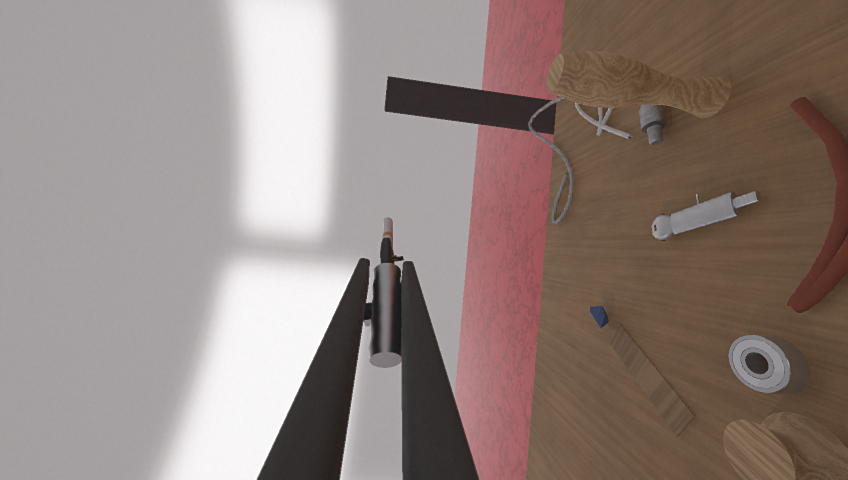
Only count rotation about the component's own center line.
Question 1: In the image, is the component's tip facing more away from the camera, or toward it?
Away
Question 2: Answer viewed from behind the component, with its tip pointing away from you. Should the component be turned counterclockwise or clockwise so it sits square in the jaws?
Clockwise
